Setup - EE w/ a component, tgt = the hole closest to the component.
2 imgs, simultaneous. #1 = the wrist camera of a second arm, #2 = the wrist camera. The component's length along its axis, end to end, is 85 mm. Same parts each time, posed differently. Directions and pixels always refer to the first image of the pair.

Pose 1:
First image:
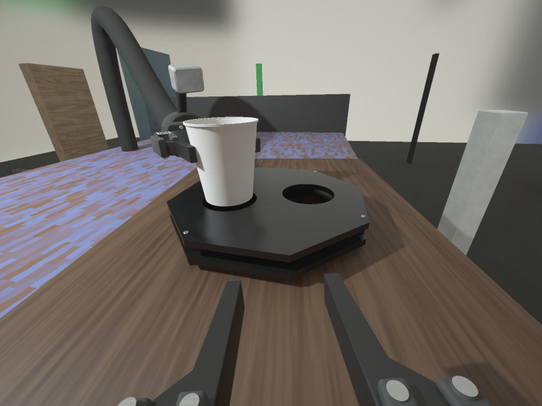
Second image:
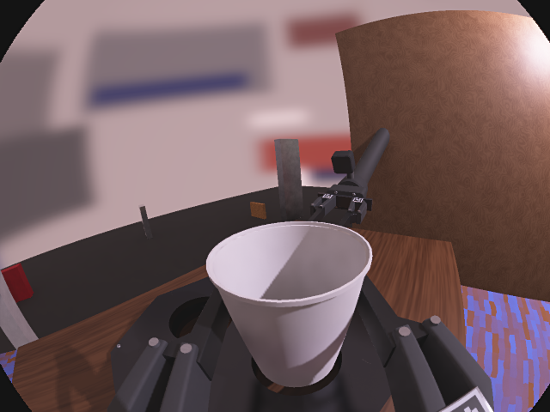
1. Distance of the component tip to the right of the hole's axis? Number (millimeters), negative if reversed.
0.0
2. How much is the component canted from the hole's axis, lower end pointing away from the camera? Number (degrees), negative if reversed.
0
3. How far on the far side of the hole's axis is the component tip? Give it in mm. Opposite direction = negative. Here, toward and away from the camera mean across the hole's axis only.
0.0

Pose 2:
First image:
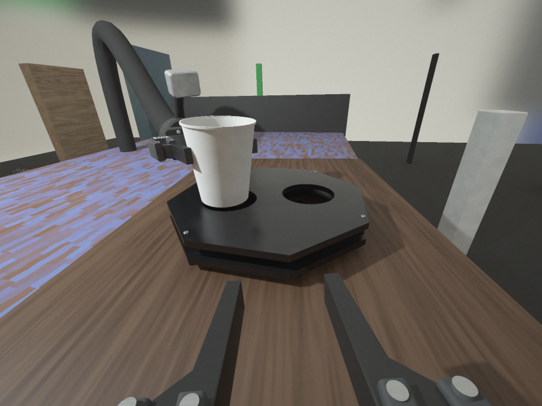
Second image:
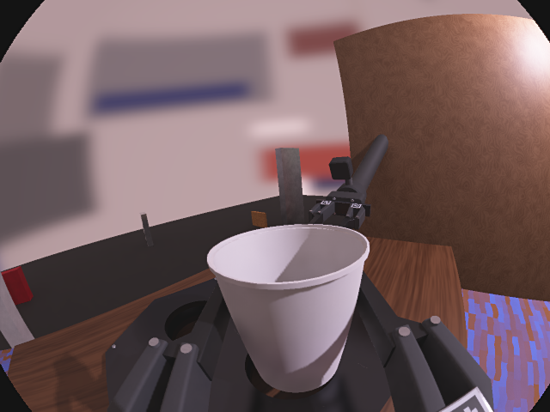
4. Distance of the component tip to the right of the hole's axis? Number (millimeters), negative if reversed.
-5.1
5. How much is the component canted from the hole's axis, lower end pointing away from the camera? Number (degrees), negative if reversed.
+3

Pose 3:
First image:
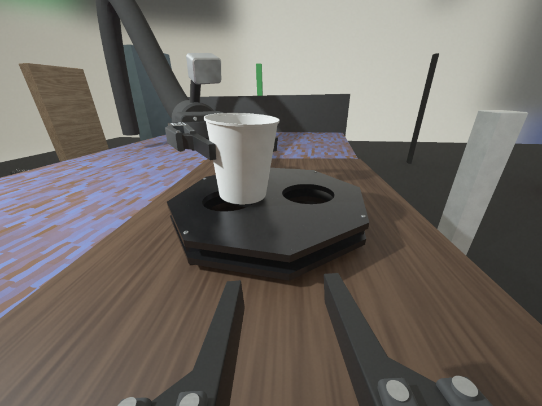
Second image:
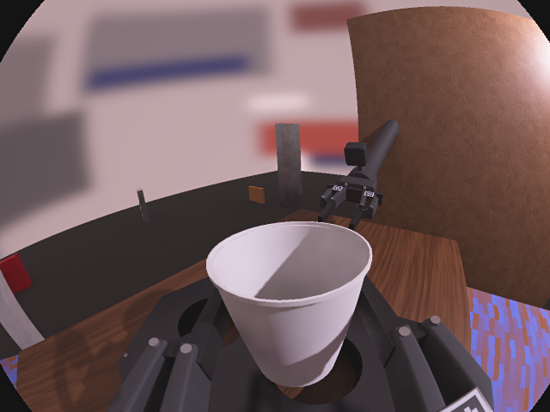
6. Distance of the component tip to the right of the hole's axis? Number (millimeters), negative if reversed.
+15.9
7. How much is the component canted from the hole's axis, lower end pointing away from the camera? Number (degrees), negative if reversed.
+4

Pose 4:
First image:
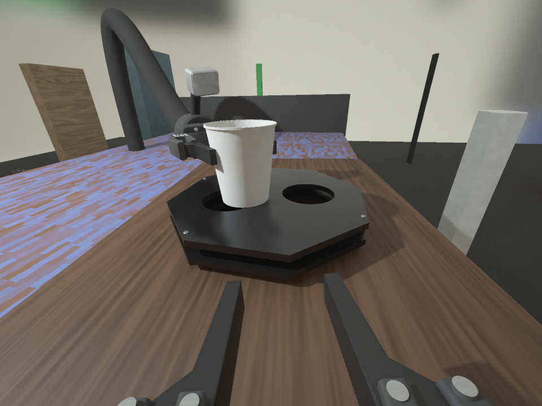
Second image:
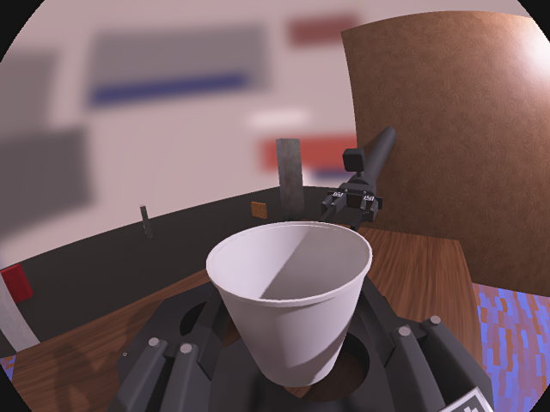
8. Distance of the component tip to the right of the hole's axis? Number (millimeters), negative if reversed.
+18.9
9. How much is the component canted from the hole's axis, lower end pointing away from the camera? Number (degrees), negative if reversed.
0
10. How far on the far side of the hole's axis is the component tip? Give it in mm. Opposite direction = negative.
+0.1
